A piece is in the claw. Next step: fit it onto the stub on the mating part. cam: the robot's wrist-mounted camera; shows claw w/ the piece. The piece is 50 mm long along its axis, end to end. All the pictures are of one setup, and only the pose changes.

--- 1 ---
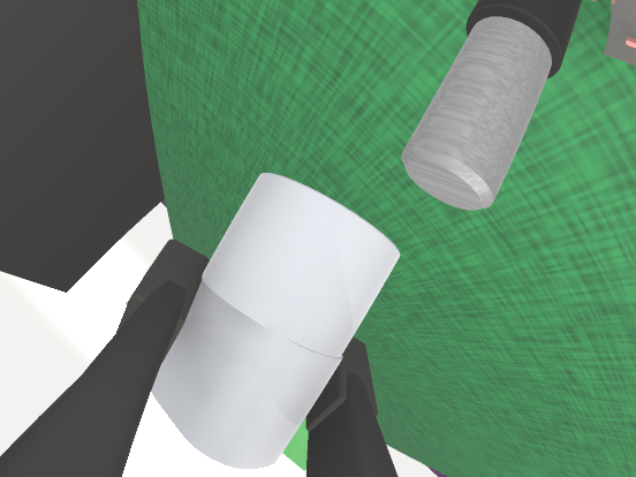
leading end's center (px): (330, 215)
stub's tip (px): (442, 186)
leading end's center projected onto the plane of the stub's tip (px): (374, 141)

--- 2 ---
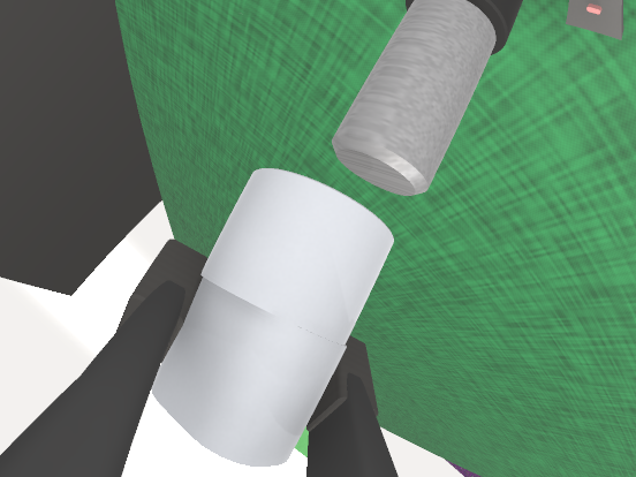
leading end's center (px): (322, 209)
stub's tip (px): (375, 173)
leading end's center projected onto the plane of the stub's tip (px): (348, 161)

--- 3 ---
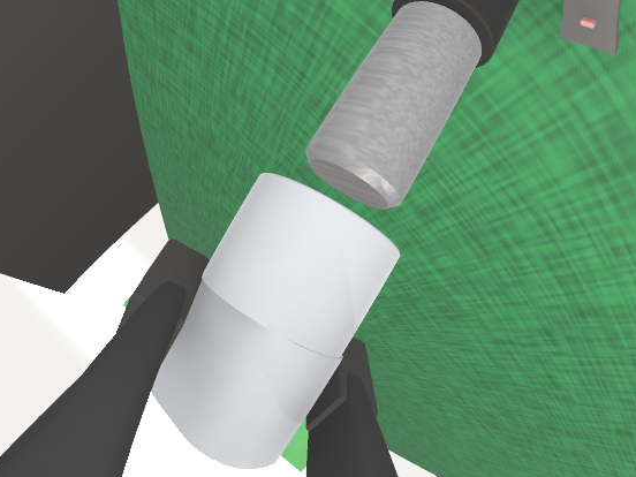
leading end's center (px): (330, 215)
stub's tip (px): (348, 185)
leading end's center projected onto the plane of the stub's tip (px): (348, 185)

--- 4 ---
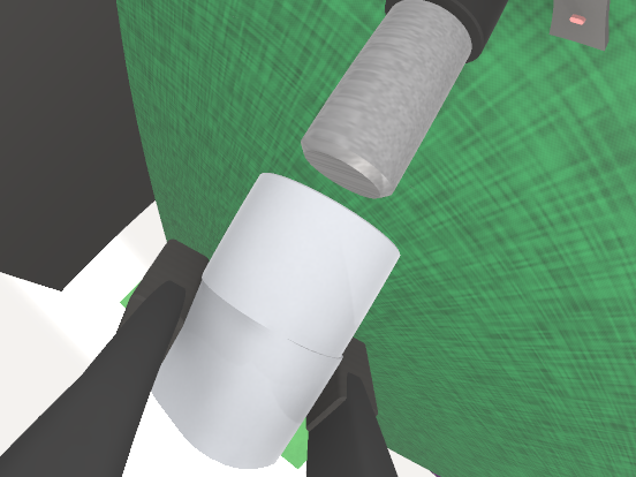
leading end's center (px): (330, 215)
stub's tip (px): (341, 175)
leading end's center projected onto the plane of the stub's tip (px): (352, 177)

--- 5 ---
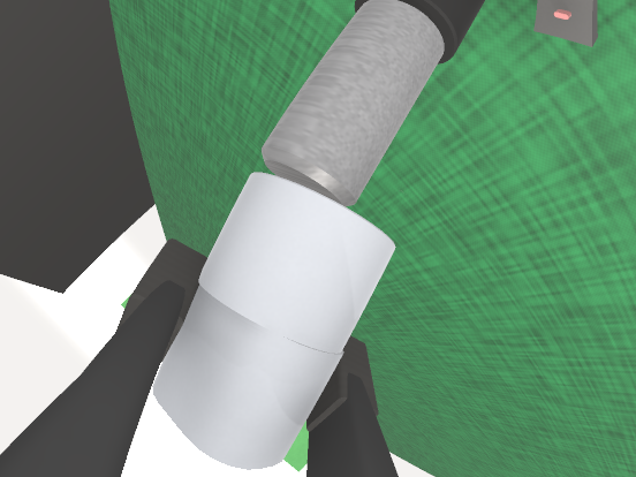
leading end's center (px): (323, 211)
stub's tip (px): (303, 184)
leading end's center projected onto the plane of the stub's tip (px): (330, 198)

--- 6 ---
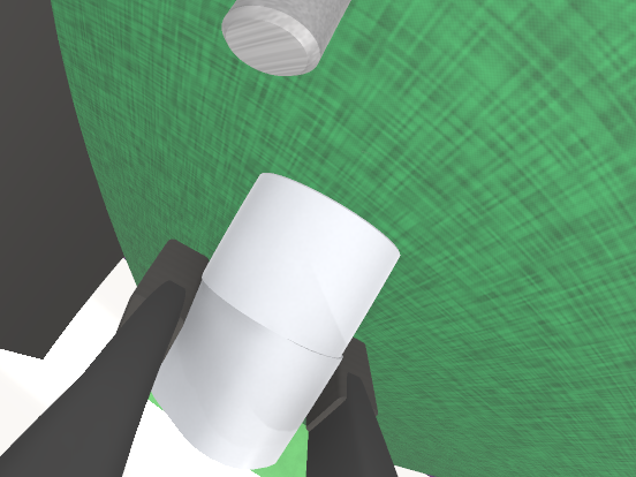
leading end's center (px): (330, 215)
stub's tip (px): (265, 49)
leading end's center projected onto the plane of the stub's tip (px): (371, 108)

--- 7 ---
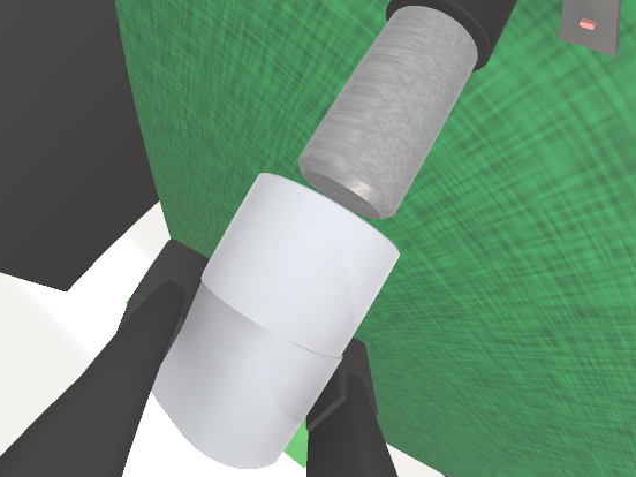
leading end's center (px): (329, 215)
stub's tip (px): (340, 196)
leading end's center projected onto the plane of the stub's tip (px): (340, 195)

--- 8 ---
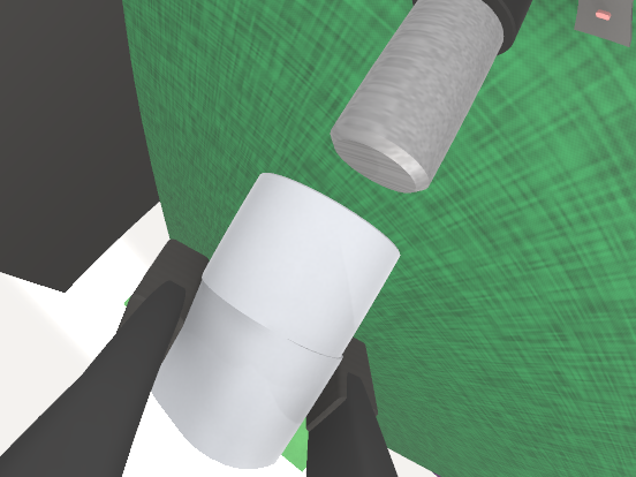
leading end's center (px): (330, 215)
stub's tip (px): (374, 167)
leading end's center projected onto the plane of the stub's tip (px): (360, 164)
